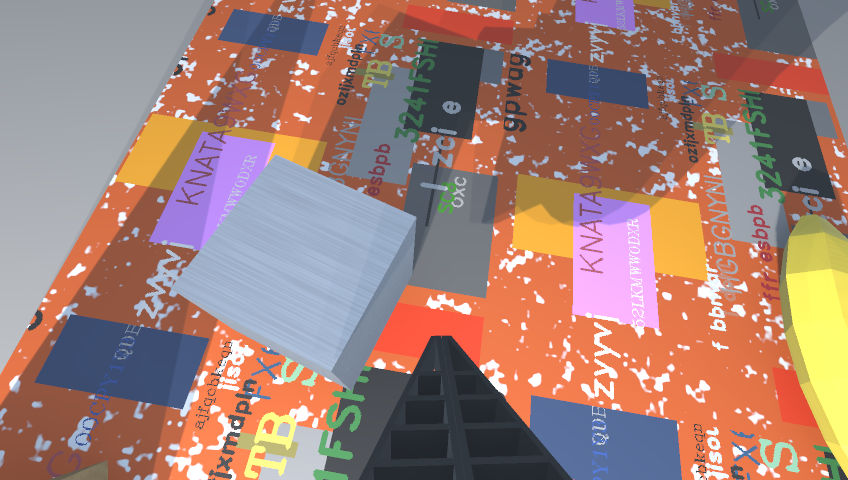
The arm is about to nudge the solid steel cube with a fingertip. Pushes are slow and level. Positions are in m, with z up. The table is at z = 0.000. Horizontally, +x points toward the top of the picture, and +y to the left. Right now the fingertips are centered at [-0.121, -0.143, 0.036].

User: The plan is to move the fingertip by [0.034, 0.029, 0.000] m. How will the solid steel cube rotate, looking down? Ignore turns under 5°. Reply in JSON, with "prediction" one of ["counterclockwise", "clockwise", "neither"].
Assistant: {"prediction": "counterclockwise"}
